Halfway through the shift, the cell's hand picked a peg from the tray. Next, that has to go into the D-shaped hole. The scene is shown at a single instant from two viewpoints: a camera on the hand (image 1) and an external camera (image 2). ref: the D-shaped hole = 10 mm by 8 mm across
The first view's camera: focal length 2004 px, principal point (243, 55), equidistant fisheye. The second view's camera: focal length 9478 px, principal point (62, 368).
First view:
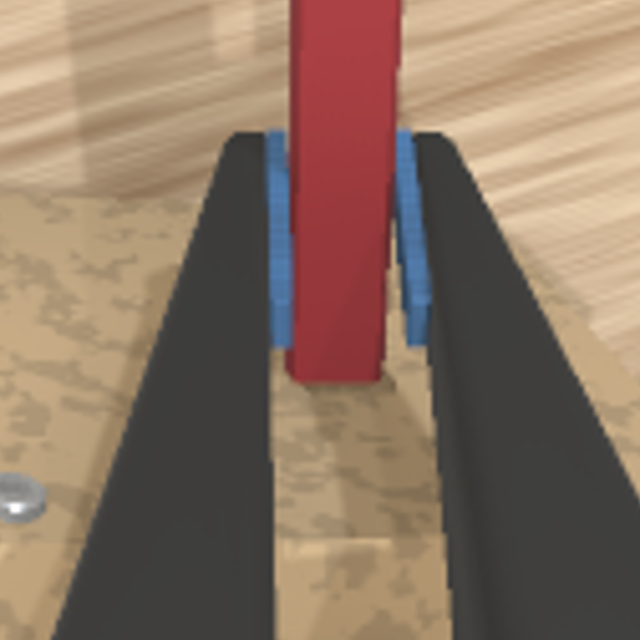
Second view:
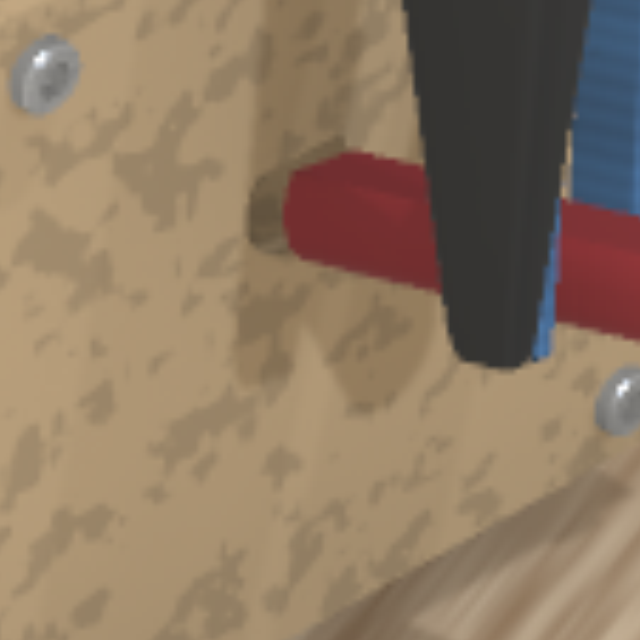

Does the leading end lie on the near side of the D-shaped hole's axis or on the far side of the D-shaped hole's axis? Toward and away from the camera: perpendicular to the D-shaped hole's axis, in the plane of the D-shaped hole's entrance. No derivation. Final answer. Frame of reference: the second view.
far side
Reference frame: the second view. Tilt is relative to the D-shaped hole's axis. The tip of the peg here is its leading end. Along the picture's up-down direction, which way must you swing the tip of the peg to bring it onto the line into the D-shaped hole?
Upward
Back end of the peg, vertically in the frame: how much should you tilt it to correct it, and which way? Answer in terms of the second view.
16°, down
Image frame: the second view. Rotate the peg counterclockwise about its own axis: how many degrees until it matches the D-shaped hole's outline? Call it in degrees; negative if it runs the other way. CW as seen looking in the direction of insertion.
+15
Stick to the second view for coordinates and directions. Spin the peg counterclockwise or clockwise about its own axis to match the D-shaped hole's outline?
counterclockwise
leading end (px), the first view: (334, 364)
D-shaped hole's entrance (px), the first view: (344, 378)
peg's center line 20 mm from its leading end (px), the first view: (340, 188)
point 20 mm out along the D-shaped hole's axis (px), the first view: (382, 181)
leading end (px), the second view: (321, 196)
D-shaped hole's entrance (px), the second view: (297, 191)
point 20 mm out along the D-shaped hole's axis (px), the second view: (501, 319)
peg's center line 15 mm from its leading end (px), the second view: (502, 240)
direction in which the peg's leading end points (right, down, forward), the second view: [-0.81, -0.21, 0.55]
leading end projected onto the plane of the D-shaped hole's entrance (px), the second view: (308, 188)
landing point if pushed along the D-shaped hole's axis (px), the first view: (332, 377)
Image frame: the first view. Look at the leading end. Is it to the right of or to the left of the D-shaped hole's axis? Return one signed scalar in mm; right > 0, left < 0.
-1.1
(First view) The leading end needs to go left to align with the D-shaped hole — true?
no
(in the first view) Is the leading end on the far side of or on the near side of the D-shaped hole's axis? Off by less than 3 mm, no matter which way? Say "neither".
neither
